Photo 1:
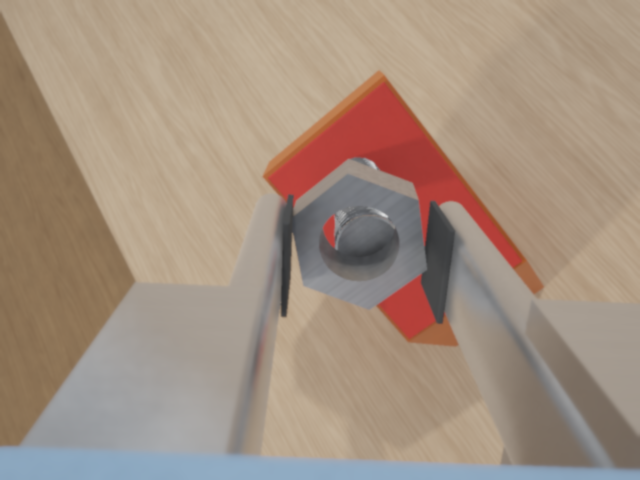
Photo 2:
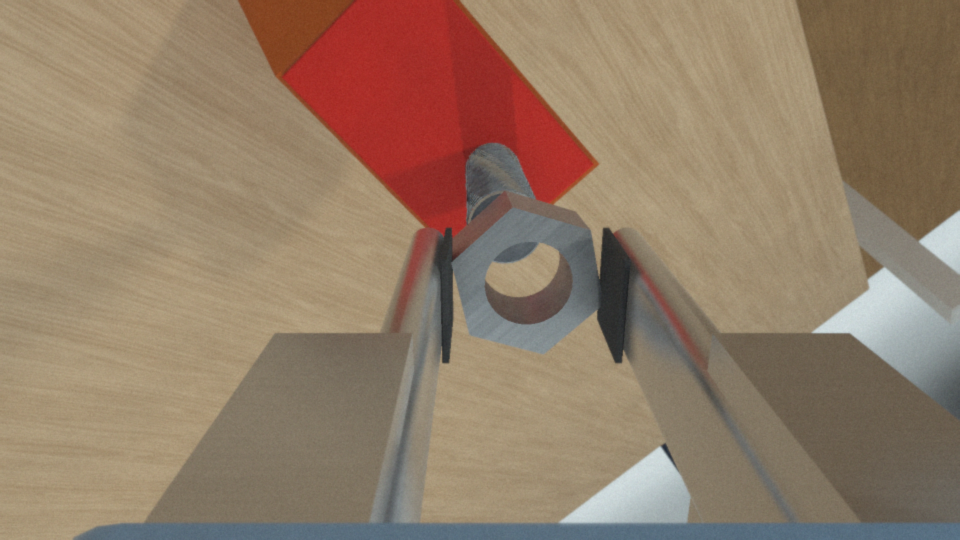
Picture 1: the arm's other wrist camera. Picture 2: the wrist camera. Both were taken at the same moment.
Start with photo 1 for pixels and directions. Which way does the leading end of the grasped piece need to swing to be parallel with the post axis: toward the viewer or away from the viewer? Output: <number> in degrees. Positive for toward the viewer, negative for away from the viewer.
0
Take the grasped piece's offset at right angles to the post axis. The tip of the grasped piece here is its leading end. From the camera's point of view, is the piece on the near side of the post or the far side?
The near side.
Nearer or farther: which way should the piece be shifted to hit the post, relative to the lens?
Farther
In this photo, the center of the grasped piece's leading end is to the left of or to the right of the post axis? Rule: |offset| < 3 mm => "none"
none
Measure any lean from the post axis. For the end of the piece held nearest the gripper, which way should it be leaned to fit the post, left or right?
right
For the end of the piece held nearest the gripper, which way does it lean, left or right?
left
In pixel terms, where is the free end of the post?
[369, 247]
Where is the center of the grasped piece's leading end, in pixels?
[358, 223]
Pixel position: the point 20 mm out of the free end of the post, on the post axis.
[373, 275]
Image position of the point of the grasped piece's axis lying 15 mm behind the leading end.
[359, 241]
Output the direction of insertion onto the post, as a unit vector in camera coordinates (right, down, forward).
[0.02, -0.34, 0.94]
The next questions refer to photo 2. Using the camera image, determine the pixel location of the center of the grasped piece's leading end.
[519, 260]
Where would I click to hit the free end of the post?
[505, 228]
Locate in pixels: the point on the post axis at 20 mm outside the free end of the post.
[511, 253]
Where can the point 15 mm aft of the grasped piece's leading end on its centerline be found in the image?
[527, 281]
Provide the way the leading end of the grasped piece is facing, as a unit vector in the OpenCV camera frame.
[-0.06, -0.34, 0.94]
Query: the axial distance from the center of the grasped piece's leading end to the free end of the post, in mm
1.8 mm
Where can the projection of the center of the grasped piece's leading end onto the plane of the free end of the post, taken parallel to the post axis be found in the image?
[519, 257]
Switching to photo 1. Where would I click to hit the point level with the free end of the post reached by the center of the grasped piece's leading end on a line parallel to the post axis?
[358, 221]
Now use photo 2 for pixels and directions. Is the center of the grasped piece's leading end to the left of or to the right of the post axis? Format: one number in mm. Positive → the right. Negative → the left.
1.6
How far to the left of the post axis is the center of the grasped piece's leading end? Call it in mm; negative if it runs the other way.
-1.6
